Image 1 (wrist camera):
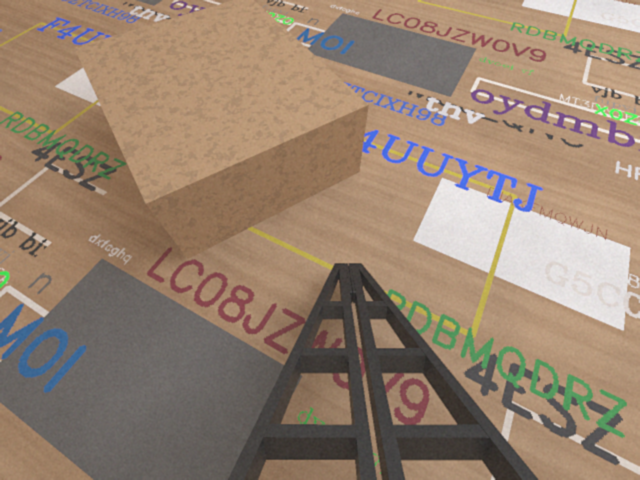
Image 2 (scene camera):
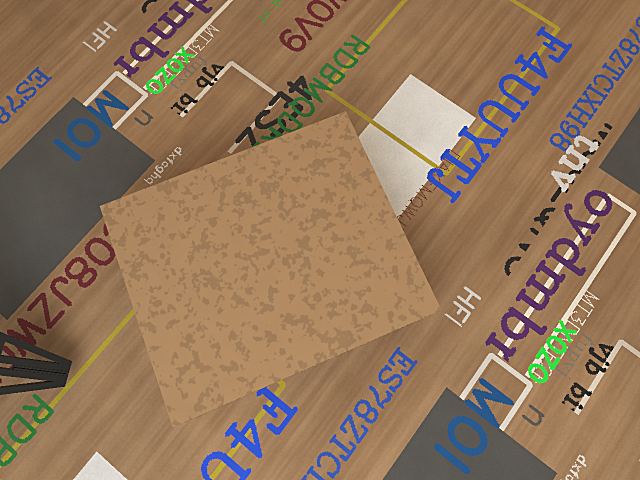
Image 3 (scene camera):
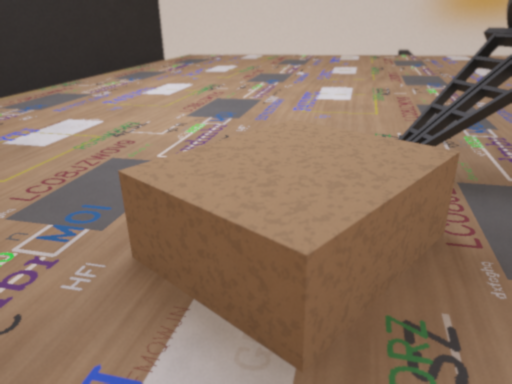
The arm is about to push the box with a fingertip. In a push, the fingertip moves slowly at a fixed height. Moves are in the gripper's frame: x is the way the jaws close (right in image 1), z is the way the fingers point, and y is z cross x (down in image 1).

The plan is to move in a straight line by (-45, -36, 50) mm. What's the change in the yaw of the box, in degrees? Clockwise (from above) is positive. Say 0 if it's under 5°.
0
